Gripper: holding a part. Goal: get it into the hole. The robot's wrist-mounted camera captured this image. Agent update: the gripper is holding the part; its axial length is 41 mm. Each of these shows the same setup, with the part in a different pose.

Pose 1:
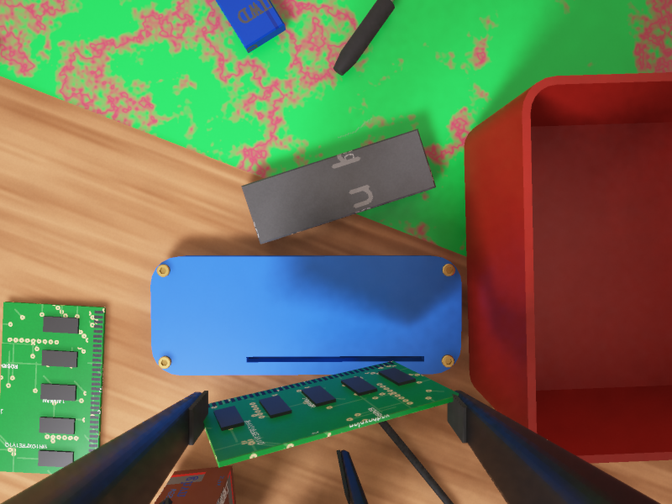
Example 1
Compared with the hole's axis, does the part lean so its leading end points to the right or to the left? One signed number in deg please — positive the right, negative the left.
-21
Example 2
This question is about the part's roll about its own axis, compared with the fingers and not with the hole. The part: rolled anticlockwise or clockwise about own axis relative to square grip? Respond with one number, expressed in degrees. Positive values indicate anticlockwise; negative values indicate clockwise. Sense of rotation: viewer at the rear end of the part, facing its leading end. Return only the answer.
6
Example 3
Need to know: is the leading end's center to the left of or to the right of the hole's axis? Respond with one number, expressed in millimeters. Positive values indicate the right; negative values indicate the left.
-11.6
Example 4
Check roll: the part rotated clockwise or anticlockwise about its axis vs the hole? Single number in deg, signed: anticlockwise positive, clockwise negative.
6
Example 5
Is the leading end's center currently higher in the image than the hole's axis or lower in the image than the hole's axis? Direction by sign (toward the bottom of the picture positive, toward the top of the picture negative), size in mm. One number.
1.3
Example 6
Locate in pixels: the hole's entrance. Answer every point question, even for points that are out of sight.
(335, 359)
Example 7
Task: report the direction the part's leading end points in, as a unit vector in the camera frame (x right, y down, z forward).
[-0.38, -0.04, 0.92]

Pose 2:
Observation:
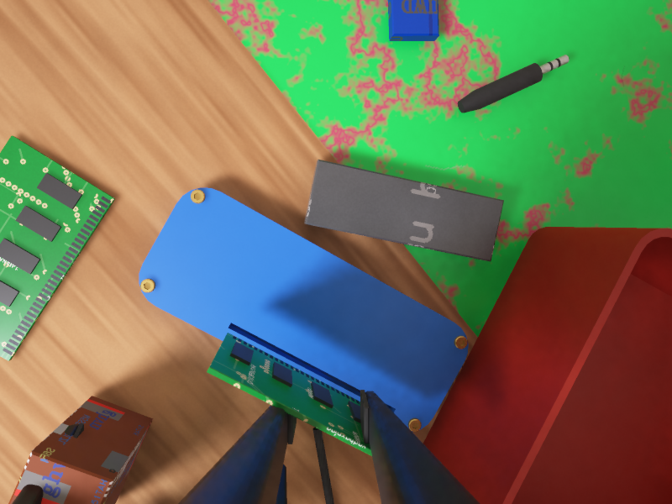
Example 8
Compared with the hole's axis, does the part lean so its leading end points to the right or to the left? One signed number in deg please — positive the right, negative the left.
0
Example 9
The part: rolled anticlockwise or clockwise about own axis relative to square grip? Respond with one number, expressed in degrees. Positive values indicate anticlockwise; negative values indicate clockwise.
-29
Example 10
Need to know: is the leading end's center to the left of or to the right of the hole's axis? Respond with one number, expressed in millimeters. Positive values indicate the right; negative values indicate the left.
0.2
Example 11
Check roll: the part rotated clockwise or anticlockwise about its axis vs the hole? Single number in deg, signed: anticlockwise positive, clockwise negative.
0
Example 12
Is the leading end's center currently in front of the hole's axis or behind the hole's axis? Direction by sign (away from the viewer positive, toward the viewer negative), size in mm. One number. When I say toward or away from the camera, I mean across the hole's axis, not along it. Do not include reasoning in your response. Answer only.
0.0
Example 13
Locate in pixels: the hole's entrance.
(313, 369)
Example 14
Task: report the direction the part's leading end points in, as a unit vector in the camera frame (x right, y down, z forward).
[-0.10, -0.05, 0.99]

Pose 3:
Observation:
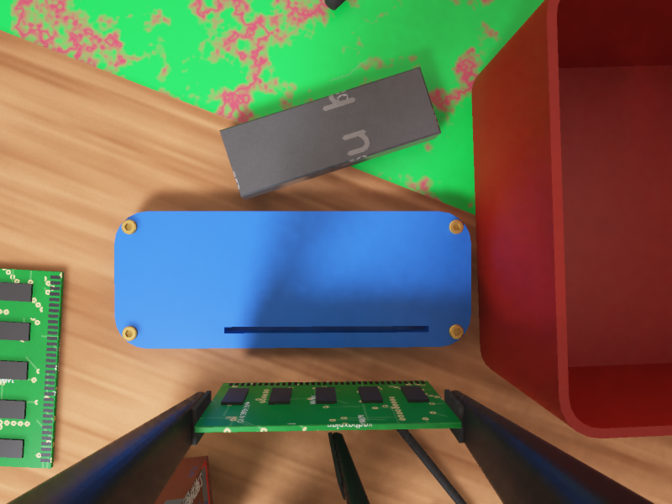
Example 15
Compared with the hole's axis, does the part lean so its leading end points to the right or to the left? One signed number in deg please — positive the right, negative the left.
-1
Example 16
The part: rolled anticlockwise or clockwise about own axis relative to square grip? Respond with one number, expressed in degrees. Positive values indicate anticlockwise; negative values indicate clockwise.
0
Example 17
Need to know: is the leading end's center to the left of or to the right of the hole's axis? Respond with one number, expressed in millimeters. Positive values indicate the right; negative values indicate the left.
-0.3
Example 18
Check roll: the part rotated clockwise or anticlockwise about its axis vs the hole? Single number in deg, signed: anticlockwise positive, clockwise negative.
0
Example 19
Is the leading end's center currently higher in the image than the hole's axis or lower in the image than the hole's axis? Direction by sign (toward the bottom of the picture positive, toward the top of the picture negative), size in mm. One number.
18.8
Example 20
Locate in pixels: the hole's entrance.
(327, 329)
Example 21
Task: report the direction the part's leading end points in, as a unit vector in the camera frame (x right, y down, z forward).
[-0.04, -0.01, 1.00]

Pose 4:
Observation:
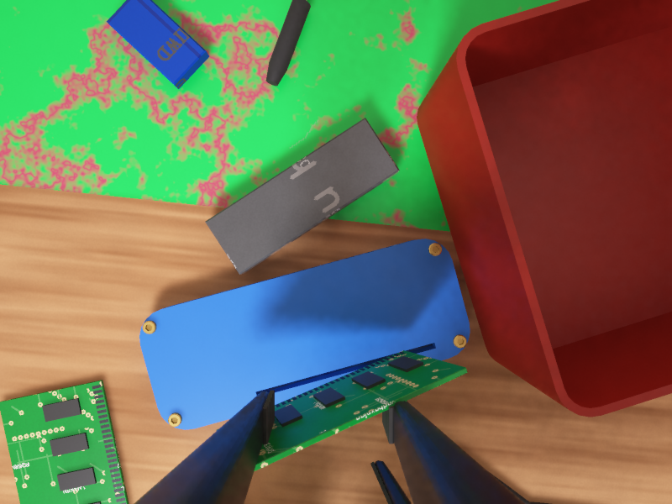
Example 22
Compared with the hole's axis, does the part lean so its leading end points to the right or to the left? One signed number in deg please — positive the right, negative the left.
-17
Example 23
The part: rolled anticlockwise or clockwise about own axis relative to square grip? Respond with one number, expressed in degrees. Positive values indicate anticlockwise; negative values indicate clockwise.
19
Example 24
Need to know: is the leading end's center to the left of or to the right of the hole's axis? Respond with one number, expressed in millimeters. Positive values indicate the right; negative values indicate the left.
-10.9
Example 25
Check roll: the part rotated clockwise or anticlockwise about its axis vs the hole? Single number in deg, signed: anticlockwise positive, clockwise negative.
3
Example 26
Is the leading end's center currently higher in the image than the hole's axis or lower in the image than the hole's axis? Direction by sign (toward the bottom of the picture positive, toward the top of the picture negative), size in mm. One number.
2.0
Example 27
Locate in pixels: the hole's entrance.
(346, 370)
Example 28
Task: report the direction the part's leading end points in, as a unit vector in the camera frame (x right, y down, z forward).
[-0.31, 0.07, 0.95]

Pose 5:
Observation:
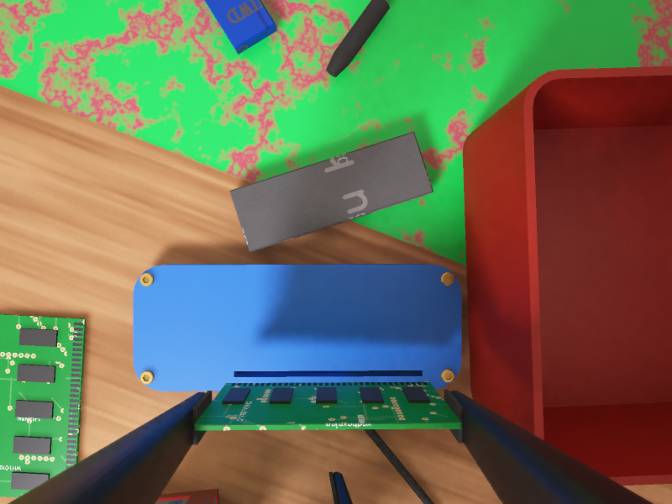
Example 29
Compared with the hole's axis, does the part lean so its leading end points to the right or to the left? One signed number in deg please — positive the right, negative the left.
0
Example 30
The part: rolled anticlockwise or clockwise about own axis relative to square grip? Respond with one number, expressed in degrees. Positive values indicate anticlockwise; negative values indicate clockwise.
0
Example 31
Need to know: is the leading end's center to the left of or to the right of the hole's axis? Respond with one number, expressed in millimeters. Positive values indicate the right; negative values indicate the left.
0.0
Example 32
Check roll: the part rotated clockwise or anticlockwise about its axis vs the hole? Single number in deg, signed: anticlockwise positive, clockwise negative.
0
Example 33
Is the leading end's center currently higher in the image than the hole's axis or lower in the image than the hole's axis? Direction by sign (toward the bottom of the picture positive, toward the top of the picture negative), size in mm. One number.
0.0
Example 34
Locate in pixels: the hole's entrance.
(328, 373)
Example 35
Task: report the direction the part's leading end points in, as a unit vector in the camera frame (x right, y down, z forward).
[-0.02, 0.00, 1.00]

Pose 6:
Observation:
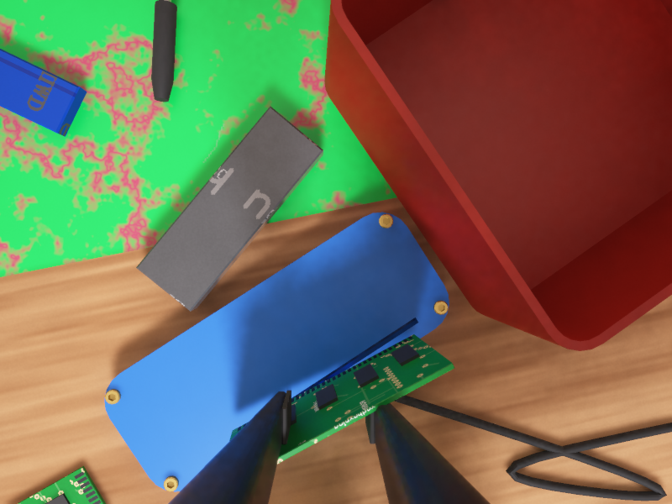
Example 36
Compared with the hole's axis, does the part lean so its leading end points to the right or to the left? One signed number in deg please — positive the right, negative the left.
-3
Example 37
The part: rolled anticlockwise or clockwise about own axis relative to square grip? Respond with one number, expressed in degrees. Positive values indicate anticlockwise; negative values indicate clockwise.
27
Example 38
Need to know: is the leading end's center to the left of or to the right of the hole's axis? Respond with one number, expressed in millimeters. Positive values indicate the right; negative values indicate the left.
-3.1
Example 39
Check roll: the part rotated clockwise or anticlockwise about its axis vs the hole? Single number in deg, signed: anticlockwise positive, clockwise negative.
-6
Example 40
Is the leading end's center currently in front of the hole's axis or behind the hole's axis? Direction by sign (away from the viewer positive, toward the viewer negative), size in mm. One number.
1.6
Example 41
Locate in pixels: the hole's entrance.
(333, 374)
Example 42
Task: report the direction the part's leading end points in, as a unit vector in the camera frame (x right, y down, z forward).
[-0.10, -0.03, 0.99]

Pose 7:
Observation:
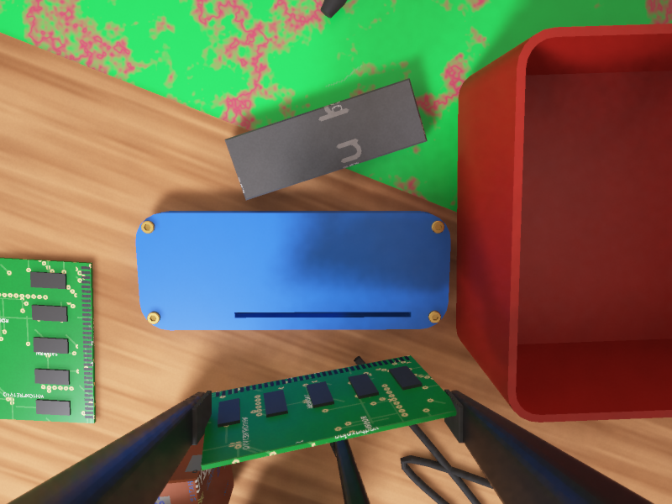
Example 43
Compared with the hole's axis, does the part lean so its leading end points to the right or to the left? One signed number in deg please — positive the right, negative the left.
-10
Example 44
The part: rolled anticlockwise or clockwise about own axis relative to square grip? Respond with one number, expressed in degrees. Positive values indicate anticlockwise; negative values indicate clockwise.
6
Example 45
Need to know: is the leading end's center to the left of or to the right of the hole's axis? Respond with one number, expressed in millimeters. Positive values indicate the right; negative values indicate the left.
-2.3
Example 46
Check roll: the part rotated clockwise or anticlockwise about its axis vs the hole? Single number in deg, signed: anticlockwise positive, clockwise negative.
6
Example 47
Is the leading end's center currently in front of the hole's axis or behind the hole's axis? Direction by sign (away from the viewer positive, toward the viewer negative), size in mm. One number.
12.3
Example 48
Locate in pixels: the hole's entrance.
(323, 314)
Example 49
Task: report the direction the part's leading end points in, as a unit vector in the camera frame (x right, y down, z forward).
[-0.20, -0.17, 0.97]

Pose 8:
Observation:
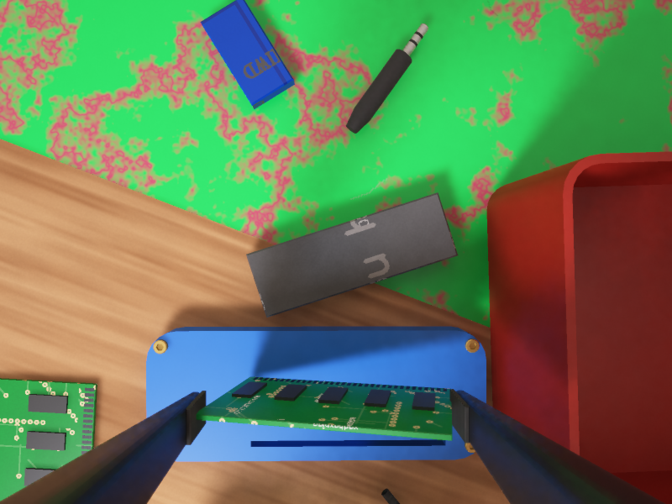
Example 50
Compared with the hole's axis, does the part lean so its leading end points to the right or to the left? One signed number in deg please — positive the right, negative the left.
13
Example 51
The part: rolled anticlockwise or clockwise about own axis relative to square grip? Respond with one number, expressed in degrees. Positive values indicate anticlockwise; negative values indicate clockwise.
0
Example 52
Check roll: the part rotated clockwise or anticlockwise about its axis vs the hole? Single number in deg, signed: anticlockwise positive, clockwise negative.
0
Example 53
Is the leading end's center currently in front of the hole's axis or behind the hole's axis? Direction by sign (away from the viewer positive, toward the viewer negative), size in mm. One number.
-24.2
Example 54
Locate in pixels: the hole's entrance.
(348, 443)
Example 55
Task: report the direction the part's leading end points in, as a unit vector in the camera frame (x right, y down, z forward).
[0.22, -0.01, 0.98]
